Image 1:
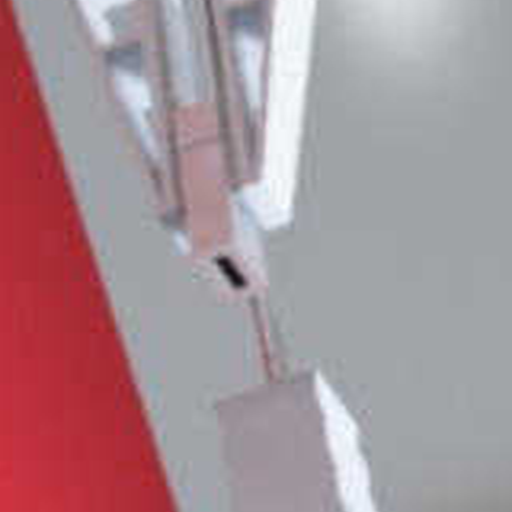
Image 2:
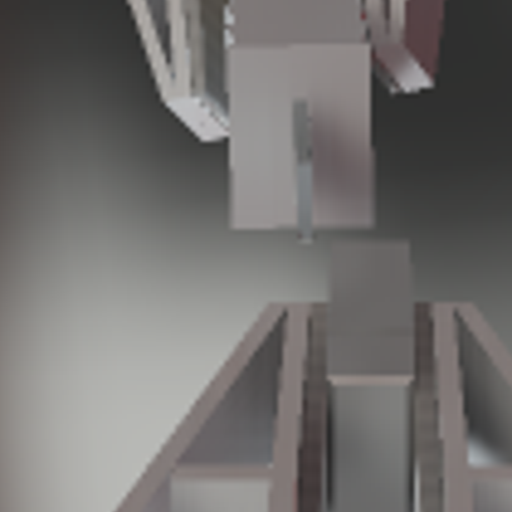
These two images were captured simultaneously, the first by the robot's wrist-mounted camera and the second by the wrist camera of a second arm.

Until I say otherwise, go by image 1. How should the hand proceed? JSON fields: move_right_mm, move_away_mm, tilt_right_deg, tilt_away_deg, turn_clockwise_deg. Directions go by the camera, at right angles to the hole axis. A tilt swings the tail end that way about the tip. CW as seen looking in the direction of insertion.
{"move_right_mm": -3.9, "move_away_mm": 6.7, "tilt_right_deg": -3, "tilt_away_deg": 1, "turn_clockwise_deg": 0}
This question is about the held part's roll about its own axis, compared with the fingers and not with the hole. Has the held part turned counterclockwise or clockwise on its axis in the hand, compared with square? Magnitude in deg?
18° counterclockwise
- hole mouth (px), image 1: (229, 273)
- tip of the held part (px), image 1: (264, 308)
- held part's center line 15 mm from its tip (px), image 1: (286, 410)
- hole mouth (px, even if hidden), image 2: (370, 310)
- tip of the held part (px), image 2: (305, 202)
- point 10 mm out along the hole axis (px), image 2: (370, 260)
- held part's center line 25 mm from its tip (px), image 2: (298, 104)
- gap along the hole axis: 10.3 mm
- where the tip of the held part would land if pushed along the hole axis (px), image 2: (301, 250)
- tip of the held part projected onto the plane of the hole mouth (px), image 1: (254, 241)
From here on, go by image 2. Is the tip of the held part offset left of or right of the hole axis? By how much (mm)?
5.8 mm left
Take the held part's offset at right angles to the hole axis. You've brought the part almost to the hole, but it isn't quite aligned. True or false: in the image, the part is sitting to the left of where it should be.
True
